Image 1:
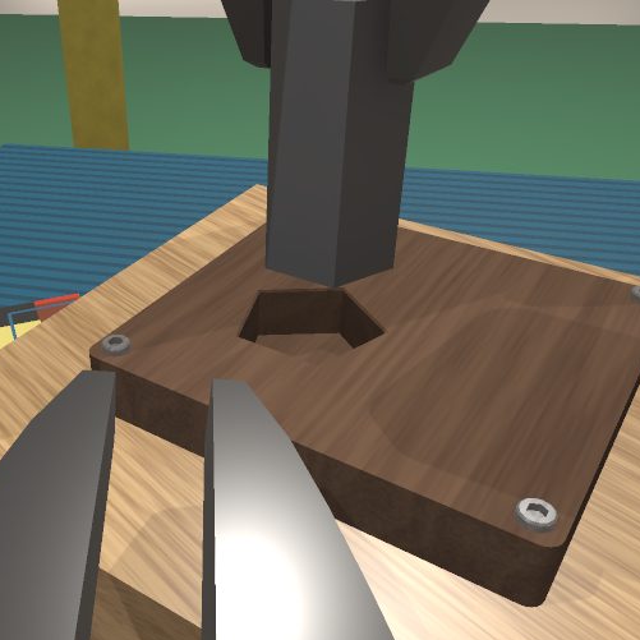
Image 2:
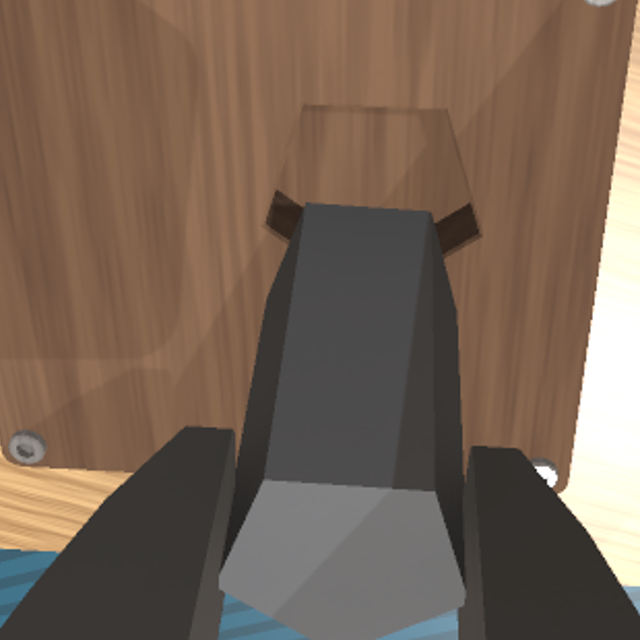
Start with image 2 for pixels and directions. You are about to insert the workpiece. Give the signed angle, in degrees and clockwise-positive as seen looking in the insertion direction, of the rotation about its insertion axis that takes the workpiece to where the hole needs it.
-2.9°
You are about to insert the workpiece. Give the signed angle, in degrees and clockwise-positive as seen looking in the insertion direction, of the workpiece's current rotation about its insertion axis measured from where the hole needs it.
+2.9°
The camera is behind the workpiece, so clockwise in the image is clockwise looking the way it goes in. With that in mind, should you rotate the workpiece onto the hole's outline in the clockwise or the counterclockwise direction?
Rotate it in the counterclockwise direction.
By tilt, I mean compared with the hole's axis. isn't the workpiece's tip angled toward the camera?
yes
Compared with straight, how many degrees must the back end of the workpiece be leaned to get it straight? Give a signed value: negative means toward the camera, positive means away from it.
-3.4°
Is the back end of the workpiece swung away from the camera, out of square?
Yes
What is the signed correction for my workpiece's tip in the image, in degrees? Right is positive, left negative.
2.5°
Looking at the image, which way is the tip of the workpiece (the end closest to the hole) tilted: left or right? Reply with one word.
left
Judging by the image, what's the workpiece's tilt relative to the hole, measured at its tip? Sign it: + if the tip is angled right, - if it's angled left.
-2.5°
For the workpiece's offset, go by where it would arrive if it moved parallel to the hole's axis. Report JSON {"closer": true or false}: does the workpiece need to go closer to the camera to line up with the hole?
{"closer": true}
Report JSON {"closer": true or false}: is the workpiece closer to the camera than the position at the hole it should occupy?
{"closer": false}
